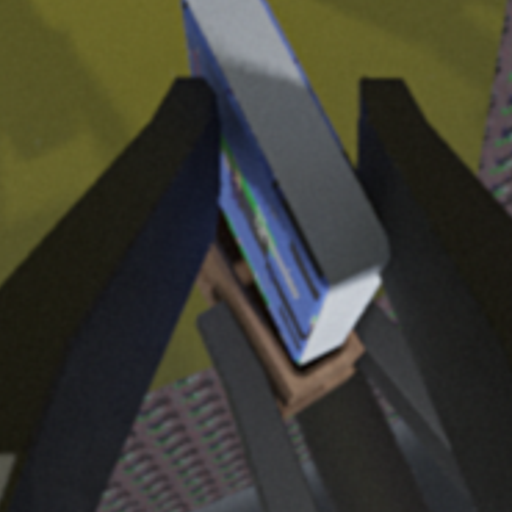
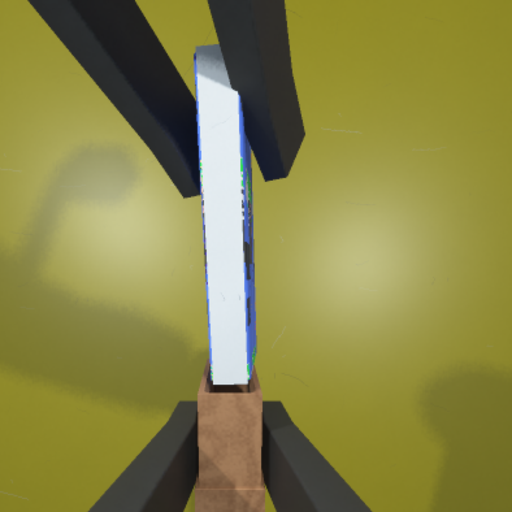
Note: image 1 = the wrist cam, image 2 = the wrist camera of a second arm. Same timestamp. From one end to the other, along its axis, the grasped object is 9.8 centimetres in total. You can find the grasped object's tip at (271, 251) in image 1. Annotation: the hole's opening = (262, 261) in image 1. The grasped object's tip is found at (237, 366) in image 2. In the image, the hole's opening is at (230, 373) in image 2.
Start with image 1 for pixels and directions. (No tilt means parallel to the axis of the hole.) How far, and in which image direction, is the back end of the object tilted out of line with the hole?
2° to the left
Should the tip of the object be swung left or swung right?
It should be swung left.
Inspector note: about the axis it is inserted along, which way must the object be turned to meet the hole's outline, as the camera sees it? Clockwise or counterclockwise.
counterclockwise
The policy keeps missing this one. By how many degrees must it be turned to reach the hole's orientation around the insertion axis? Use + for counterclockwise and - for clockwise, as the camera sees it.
5°
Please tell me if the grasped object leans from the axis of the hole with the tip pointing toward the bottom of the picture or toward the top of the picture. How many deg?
Up, 1°
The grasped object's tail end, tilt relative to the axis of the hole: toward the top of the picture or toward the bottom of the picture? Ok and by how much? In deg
Down, 1°
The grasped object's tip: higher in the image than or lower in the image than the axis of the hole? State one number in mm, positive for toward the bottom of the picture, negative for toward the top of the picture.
-2
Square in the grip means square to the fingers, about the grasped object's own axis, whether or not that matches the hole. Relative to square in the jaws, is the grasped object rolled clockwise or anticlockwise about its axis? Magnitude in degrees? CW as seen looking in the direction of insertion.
Anticlockwise, 26°
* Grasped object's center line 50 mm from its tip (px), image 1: (276, 196)
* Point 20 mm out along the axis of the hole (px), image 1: (266, 241)
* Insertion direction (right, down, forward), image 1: [-0.07, 0.42, 0.91]
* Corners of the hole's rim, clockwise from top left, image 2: (214, 360), (245, 360), (251, 392), (208, 392)
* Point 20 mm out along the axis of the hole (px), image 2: (230, 322)
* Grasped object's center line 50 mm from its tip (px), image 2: (232, 232)
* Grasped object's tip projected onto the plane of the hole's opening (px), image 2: (237, 373)
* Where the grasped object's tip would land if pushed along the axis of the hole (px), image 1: (270, 253)
